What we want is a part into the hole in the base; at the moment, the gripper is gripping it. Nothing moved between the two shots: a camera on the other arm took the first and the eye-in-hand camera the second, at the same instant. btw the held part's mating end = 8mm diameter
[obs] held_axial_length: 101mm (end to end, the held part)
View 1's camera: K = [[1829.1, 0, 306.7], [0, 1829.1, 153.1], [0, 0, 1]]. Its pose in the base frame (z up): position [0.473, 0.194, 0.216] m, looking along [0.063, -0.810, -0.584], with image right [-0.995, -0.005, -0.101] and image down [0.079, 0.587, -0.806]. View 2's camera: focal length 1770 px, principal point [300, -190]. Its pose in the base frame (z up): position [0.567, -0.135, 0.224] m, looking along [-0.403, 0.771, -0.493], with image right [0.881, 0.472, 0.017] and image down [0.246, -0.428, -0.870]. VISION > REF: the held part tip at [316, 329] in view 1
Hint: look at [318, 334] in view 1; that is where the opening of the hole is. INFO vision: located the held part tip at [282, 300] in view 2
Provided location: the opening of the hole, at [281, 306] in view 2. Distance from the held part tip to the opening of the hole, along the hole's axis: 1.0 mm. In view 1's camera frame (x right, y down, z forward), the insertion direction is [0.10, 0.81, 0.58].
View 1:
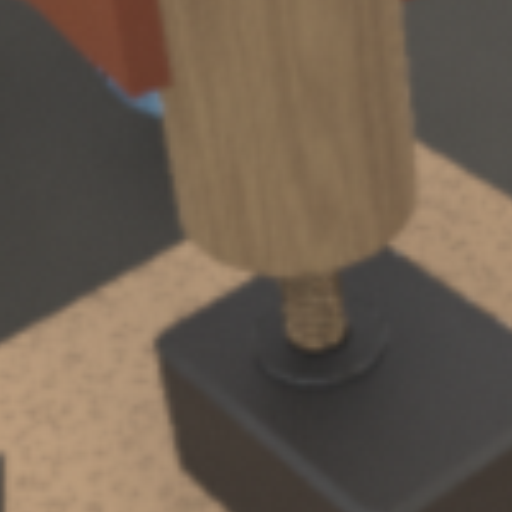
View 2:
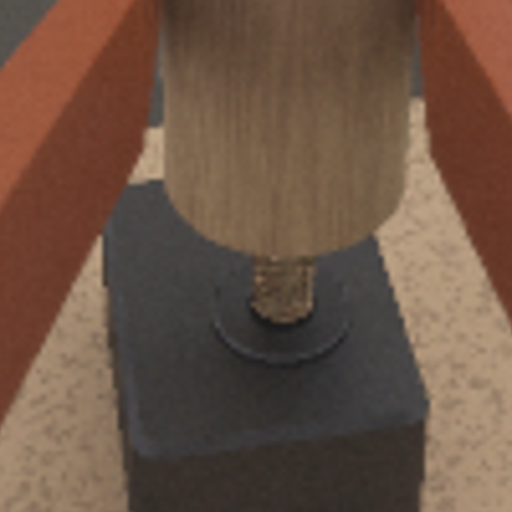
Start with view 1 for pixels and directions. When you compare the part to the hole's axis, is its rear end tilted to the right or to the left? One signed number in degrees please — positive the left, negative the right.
0
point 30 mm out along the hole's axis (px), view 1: [294, 151]
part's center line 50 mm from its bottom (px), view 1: [272, 4]
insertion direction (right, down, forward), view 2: [-0.02, 0.87, 0.49]
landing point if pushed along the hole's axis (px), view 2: [282, 306]
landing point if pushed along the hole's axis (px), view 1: [317, 334]
